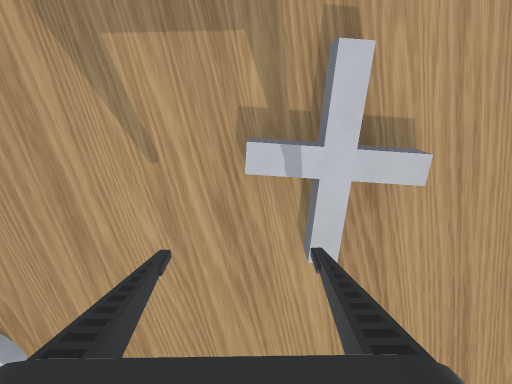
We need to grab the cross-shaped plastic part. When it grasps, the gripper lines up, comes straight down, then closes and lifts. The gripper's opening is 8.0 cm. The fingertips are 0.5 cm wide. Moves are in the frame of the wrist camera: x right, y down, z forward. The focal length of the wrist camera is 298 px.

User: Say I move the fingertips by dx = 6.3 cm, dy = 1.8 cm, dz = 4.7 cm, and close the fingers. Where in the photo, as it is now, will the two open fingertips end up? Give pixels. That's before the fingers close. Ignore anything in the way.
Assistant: (275, 264) and (384, 262)

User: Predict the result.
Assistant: The fingers miss it, and close on air.

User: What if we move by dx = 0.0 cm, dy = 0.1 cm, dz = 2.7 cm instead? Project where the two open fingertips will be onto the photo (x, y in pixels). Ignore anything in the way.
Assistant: (182, 246) and (303, 244)

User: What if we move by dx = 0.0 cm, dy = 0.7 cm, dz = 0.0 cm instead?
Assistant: (171, 264) and (310, 262)
